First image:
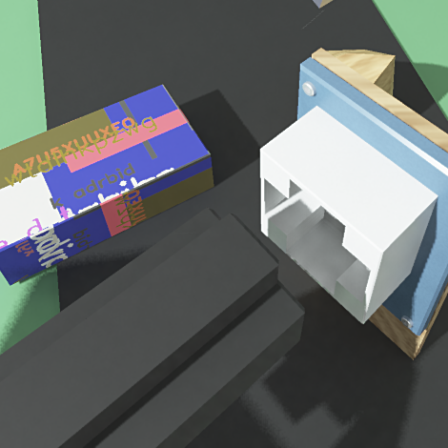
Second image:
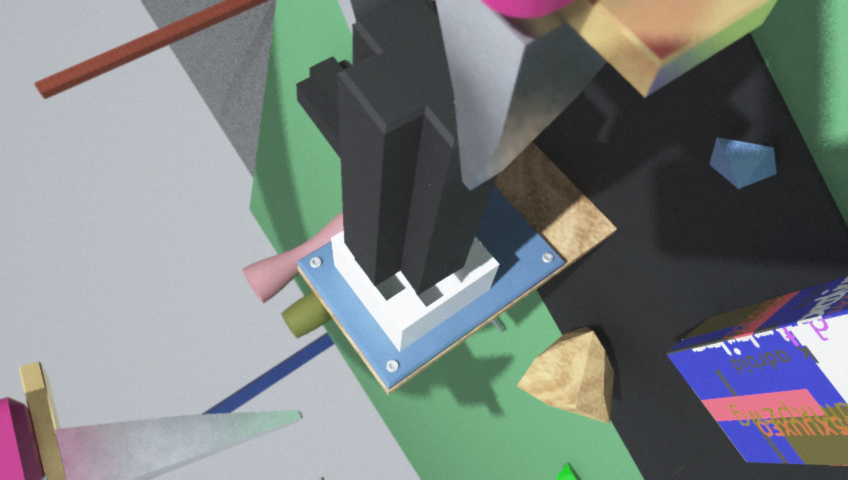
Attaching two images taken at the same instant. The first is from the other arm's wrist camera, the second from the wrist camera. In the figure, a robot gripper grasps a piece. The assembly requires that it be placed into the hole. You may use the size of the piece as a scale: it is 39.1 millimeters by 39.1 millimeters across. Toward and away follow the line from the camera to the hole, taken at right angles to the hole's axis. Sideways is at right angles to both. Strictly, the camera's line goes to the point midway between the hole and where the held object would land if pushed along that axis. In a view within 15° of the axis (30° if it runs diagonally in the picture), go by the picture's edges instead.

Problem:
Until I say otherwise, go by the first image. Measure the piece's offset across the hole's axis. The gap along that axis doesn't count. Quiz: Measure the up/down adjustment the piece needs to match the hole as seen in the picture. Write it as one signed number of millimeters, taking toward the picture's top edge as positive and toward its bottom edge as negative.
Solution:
-4.3 mm
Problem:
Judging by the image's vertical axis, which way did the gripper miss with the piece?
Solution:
Up
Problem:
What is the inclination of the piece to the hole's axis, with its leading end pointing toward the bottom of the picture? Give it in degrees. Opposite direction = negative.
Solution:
+3
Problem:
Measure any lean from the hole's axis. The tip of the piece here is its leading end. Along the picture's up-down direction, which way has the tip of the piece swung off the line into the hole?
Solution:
Downward
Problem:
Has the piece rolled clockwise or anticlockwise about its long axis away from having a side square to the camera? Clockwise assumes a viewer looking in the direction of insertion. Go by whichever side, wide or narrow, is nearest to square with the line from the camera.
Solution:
Anticlockwise
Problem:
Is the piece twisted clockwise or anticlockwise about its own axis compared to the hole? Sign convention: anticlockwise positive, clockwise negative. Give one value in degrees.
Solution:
-2
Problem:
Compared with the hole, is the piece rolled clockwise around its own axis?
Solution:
Yes
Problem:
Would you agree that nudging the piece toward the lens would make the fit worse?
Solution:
Yes
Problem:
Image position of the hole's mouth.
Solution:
(312, 240)
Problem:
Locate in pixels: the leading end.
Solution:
(256, 270)
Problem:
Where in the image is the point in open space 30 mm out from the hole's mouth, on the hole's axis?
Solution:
(236, 310)
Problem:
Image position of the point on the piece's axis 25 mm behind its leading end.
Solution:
(180, 331)
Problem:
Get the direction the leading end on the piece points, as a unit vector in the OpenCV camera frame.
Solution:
[0.73, -0.47, 0.49]
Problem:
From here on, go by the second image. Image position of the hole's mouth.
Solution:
(415, 250)
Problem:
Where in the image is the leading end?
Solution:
(407, 237)
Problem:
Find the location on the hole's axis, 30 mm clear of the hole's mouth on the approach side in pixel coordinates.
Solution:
(420, 209)
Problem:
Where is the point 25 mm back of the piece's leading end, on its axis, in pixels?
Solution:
(413, 202)
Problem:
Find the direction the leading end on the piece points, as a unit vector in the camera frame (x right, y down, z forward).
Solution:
[-0.09, 0.43, 0.90]
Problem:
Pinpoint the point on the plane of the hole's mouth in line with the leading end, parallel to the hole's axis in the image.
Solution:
(405, 263)
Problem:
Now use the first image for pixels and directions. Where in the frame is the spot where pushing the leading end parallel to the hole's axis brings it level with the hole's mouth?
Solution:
(308, 223)
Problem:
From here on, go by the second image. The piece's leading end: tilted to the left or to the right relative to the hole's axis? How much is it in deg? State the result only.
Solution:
2° left
